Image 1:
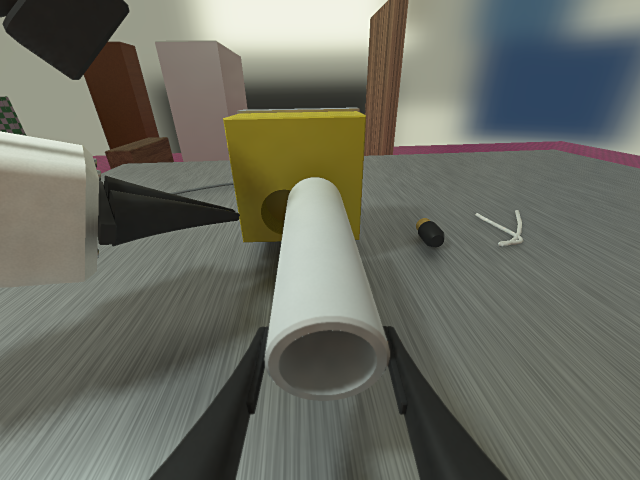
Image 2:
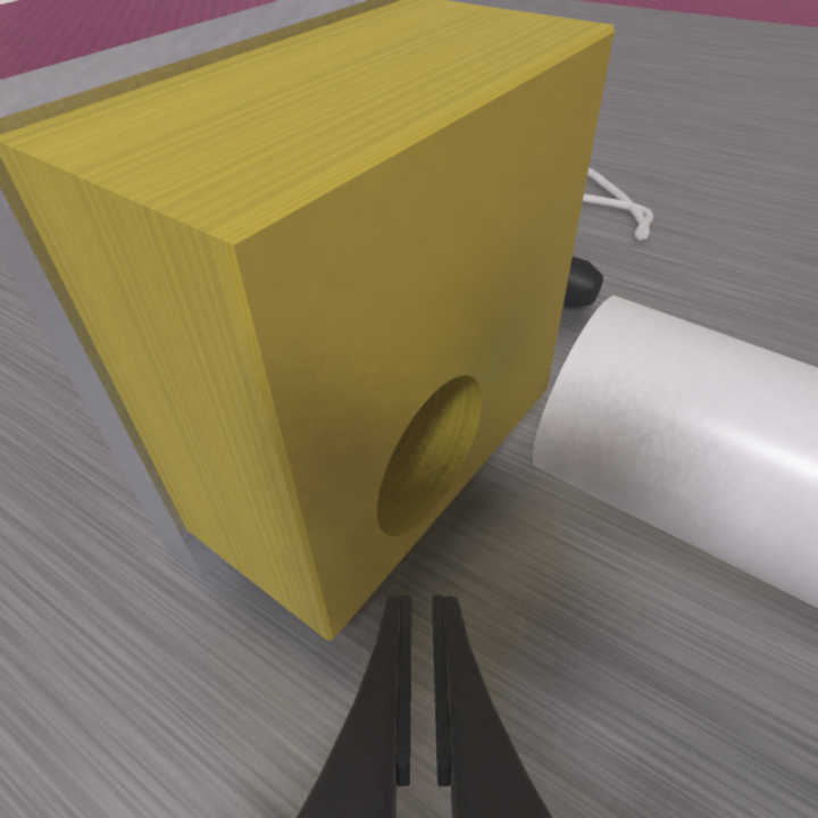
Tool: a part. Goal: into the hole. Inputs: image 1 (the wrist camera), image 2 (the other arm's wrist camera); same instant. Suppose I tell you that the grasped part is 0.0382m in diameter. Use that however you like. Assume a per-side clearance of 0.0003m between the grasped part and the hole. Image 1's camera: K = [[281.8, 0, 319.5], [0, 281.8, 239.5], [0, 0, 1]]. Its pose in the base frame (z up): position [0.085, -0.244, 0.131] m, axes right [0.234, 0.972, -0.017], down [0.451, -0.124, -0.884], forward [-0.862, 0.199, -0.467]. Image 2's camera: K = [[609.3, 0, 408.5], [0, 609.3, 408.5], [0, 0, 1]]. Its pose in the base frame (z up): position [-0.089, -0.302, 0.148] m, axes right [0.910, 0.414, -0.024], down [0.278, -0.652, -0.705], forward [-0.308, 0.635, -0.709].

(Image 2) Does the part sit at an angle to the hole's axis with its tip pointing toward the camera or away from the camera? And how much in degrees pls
2 deg toward

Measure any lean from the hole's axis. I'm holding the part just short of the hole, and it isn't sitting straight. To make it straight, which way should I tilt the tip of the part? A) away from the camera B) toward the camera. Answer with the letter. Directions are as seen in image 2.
A

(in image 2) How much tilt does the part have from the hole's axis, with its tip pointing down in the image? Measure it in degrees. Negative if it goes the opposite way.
0

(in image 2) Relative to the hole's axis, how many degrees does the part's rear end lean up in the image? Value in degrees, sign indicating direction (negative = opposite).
0

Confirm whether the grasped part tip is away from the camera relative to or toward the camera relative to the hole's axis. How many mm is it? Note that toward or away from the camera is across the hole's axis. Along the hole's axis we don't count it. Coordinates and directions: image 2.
4.3 mm away

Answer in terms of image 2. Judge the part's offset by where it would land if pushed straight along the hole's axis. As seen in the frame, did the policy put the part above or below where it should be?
Above

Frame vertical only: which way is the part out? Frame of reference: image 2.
Toward the top
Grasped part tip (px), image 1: (314, 204)
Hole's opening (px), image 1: (285, 213)
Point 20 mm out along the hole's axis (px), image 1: (283, 223)
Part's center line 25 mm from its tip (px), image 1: (316, 219)
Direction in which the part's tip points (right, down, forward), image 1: [-0.05, -0.49, 0.87]
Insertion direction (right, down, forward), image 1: [-0.02, -0.47, 0.88]
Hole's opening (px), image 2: (433, 457)
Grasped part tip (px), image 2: (577, 384)
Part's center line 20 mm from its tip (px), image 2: (673, 425)
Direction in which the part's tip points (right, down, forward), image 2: [-0.82, -0.41, 0.40]
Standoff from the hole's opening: 19.7 mm
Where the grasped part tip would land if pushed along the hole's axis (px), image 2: (495, 348)
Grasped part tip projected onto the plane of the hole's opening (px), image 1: (314, 194)

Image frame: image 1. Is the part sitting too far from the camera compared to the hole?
No

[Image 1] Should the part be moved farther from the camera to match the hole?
Yes
